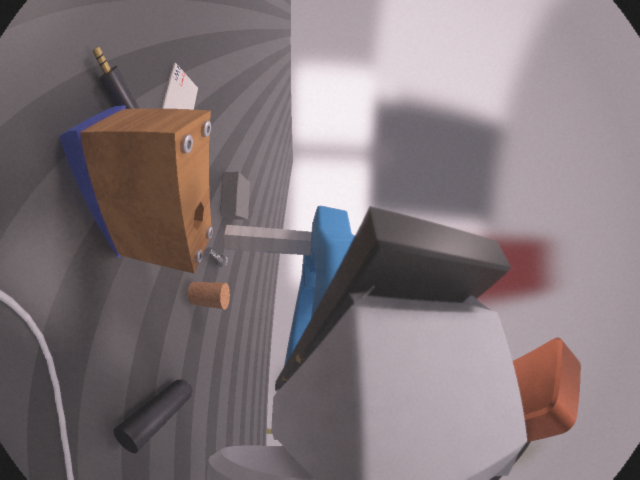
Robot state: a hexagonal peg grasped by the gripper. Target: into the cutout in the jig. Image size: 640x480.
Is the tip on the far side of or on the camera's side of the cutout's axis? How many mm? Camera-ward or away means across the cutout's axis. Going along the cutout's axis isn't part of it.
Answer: 6.3 mm to the far side
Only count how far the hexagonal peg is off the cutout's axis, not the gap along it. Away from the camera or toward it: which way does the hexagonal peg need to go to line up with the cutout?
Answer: toward
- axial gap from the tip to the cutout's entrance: 11.5 mm
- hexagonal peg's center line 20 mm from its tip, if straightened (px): (271, 245)
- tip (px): (225, 237)
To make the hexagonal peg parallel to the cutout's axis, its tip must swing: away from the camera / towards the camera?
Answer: away
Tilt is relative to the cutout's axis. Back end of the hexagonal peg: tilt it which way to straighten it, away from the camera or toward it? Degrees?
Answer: Toward the camera, 3°
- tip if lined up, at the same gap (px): (225, 220)
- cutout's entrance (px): (199, 216)
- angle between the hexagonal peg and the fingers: 96°
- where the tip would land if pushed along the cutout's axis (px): (200, 232)
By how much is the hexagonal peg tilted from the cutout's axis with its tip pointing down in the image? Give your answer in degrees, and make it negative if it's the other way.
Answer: 6
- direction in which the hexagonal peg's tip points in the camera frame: [-0.97, -0.07, -0.23]
